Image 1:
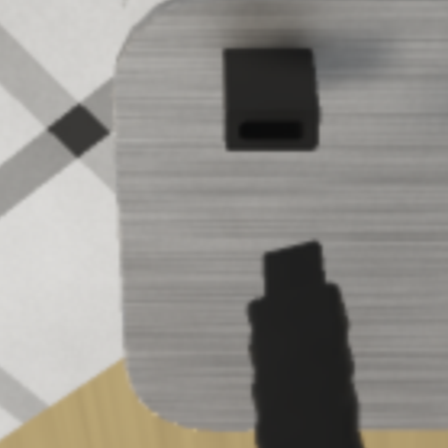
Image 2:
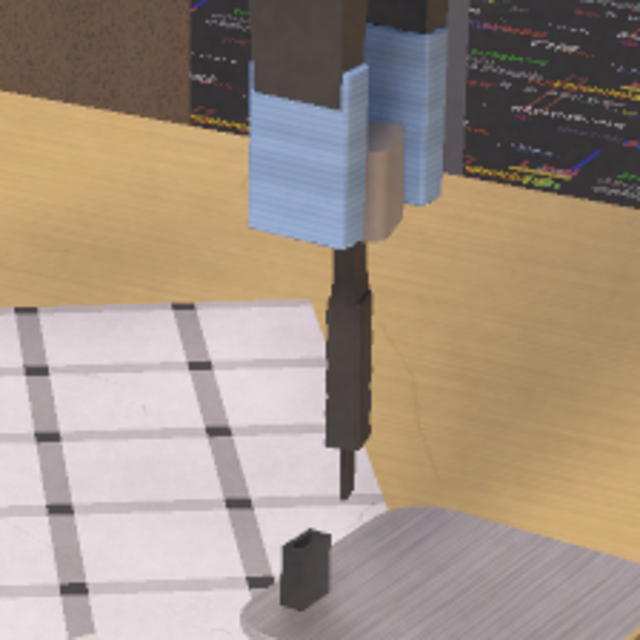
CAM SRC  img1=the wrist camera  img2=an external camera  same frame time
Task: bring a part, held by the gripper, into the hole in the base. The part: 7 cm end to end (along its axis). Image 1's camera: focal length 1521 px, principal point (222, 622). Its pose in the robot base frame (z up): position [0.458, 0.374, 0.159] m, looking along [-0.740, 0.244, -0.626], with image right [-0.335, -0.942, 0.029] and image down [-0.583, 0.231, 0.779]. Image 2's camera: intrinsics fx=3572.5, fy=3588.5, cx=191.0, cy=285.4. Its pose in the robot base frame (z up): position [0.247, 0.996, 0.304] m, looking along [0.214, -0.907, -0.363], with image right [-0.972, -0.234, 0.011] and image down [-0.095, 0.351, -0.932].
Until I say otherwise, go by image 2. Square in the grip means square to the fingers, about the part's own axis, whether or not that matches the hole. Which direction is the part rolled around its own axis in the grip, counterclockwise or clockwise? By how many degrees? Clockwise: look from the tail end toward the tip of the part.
17° counterclockwise
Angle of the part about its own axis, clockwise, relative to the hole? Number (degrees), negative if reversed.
-17
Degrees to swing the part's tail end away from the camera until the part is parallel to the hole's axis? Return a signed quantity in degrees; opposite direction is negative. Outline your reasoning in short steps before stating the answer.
Tip at (347, 494)
30 mm back along its center line: (349, 344)
If it were straight, that would be at (351, 345)
The difference has a component of 0.6 px away from the camera
At about 2.06 px/mm, that's 0.6 / 2.06 = 0.3 mm
Its tail end leans asin(0.3 / 30) = 1° that way, so its tip points towards the camera
Final answer: -1
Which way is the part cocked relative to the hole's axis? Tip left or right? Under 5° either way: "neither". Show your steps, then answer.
Tip at (347, 494)
30 mm back along its center line: (349, 344)
If it were straight, that would be at (351, 345)
The difference has a component of 2.5 px left
At about 5.44 px/mm, that's 2.5 / 5.44 = 0.5 mm
Its tail end leans asin(0.5 / 30) = 1° that way, so its tip points right
Final answer: neither
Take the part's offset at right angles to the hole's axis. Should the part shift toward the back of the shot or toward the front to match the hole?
Toward the back
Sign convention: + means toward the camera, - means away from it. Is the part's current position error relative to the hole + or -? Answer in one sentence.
The error is +.
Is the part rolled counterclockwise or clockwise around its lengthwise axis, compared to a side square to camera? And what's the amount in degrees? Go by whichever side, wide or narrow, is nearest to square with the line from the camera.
Can't tell exactly from this view: somewhere between 20° clockwise and 18° counterclockwise. A closer look or another angle would help.
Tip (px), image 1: (291, 251)
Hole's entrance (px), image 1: (272, 130)
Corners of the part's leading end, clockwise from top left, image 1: (260, 253), (319, 238), (322, 248), (264, 263)
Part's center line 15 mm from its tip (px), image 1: (300, 341)
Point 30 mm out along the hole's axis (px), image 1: (287, 310)
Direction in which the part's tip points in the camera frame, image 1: [-0.03, -0.77, 0.64]
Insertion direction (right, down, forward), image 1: [-0.03, -0.78, 0.63]
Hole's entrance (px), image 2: (306, 540)
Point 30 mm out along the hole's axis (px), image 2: (309, 393)
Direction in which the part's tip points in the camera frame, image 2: [0.00, 0.94, 0.35]
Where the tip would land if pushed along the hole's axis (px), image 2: (345, 547)
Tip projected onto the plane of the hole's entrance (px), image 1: (286, 190)
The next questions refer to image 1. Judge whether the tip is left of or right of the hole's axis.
Right
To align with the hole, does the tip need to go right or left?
Left
